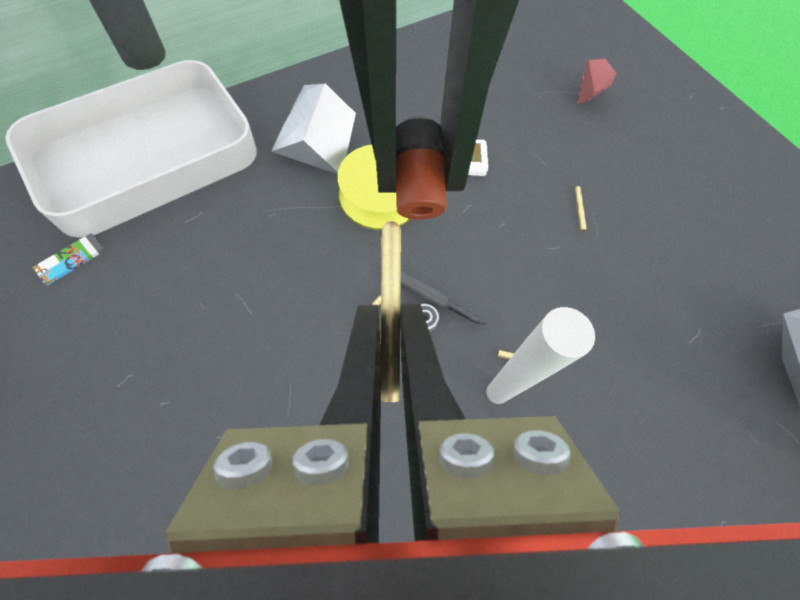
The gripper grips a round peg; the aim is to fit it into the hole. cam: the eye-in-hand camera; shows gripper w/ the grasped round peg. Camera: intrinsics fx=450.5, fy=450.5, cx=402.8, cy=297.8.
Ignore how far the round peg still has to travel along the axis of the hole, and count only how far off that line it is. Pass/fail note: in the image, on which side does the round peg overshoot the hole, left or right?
Left
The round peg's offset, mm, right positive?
-7.9 mm
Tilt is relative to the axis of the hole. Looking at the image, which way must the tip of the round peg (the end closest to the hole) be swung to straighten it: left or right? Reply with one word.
left
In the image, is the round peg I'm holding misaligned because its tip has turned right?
Yes
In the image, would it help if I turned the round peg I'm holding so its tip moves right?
No
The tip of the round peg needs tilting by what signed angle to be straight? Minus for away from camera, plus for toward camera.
-5°
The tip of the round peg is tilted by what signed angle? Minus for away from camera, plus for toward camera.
+5°
